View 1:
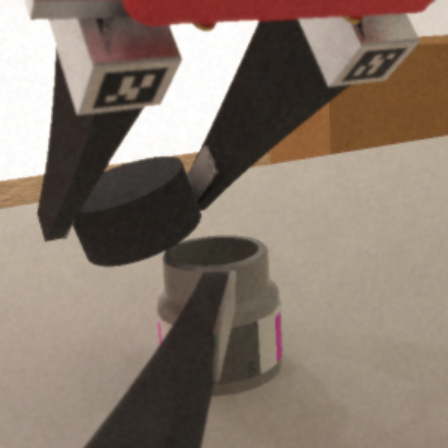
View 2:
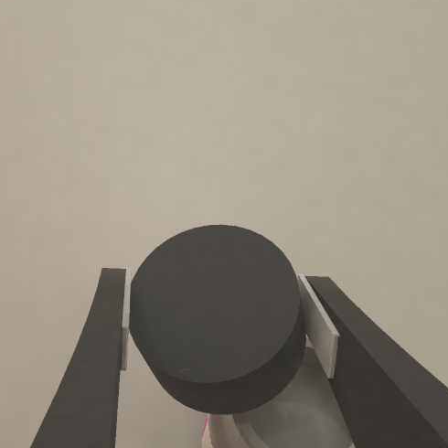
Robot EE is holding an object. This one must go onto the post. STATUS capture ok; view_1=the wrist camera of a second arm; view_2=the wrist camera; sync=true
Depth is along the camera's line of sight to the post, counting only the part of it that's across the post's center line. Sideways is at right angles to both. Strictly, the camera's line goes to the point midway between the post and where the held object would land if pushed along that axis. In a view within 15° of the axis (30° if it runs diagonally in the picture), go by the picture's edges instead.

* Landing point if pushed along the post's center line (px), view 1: (146, 252)
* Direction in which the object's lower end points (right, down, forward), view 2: [0.25, 0.61, 0.75]
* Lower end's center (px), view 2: (224, 335)
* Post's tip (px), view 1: (215, 250)
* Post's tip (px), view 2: (302, 400)
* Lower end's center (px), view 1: (144, 234)
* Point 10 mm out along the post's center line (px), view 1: (213, 221)
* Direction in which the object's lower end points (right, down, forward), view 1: [0.27, 0.89, 0.37]
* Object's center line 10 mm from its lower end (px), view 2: (217, 316)
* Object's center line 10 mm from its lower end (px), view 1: (133, 207)
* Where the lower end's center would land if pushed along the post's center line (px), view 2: (221, 346)

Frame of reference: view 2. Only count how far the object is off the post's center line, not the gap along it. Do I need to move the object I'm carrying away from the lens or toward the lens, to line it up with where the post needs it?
I need to move it toward the lens.

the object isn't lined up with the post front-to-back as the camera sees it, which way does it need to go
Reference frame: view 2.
forward, toward the camera
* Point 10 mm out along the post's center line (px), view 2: (311, 384)

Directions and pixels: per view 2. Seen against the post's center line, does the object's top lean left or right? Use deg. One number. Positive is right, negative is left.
-15

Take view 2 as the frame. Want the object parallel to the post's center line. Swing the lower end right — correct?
No

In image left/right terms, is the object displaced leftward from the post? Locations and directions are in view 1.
Yes
